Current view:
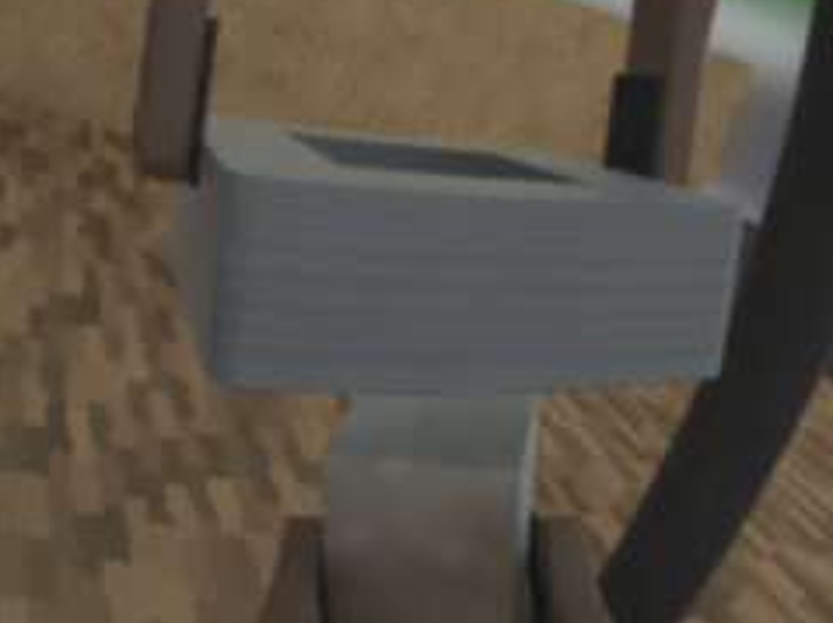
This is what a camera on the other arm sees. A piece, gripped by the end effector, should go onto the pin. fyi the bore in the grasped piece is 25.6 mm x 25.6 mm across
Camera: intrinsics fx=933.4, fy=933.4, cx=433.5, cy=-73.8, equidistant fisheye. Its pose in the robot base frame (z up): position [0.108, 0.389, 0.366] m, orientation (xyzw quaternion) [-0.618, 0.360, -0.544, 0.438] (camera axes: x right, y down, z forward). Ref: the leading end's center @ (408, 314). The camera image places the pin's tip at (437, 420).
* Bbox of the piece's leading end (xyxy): [165, 244, 727, 389]
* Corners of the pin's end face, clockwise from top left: (371, 378), (538, 391), (520, 470), (321, 449)
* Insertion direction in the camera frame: [-0.01, 1.00, -0.08]
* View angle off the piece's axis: 75 degrees
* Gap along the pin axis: 14 mm
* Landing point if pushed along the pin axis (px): (407, 434)
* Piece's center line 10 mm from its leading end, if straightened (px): (409, 224)

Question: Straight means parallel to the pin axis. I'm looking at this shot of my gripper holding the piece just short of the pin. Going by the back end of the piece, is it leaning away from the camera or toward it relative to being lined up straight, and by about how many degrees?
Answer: Away from the camera, 4°

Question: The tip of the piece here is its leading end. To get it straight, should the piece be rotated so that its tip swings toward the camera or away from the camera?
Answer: Away from the camera

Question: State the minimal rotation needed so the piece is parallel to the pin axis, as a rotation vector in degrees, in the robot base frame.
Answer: [-6, -5, 2]

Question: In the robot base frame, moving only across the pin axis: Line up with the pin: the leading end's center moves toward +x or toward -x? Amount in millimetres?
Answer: 4 mm +x

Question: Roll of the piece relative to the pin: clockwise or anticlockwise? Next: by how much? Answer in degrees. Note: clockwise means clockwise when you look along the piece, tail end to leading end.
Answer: 30 degrees anticlockwise

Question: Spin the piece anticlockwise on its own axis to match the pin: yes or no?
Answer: No

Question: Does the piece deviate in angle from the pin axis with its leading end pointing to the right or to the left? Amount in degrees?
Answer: 6 degrees left

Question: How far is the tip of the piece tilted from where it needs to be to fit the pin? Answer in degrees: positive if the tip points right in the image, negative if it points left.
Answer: -6°

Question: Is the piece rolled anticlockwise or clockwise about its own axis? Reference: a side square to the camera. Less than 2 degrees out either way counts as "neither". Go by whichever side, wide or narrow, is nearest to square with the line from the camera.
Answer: Anticlockwise

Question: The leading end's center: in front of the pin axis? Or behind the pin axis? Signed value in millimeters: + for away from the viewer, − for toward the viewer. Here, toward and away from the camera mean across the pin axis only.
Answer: -4

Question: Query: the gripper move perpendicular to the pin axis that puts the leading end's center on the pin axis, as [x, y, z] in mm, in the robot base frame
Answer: [4.3, -2.7, 0.8]
